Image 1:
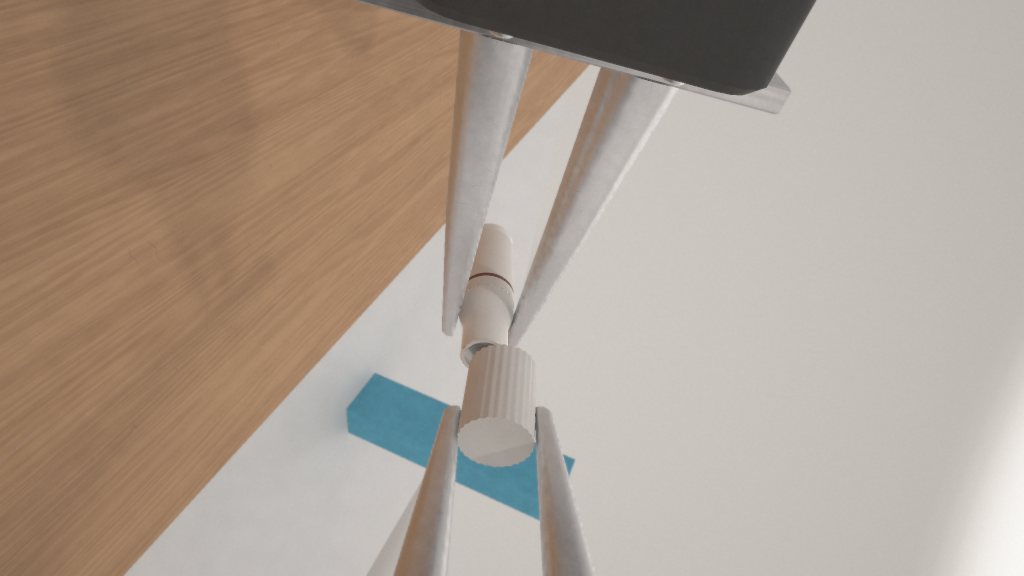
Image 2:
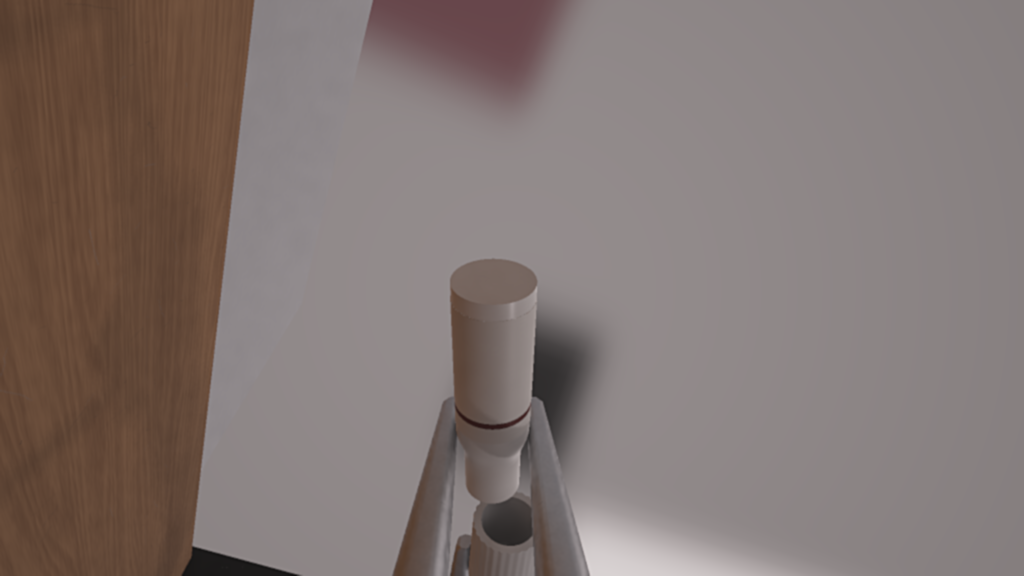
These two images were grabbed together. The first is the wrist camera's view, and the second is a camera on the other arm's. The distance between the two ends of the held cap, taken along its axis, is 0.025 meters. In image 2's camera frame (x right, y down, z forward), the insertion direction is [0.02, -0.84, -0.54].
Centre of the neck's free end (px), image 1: [484, 356]
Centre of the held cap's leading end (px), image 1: [502, 369]
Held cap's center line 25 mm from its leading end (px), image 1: [495, 442]
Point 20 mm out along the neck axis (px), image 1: [481, 409]
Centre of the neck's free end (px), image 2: [492, 481]
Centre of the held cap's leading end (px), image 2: [508, 520]
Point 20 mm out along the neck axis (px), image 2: [491, 527]
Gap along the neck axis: 9.1 mm
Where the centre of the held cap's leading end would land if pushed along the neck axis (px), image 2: [509, 498]
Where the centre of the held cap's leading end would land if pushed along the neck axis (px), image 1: [503, 347]
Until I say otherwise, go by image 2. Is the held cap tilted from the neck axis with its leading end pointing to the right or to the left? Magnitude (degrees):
Right, 3.9 degrees
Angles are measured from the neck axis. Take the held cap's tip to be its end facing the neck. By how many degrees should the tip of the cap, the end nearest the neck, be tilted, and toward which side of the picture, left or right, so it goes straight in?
3.9° to the left
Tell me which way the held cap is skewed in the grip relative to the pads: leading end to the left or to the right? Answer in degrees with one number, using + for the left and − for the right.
-4.0
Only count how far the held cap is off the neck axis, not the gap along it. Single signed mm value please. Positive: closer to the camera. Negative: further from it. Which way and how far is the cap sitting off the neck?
5.1
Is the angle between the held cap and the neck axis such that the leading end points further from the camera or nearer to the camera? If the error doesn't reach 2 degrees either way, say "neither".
neither
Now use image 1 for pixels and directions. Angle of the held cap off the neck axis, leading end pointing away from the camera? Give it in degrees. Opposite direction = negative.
-0.1
